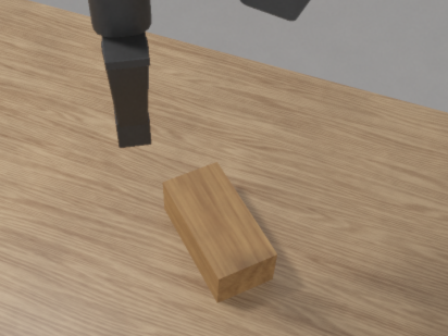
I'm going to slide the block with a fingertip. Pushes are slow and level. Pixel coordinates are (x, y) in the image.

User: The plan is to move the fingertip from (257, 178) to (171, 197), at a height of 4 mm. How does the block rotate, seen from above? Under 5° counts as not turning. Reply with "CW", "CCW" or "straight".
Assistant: CCW
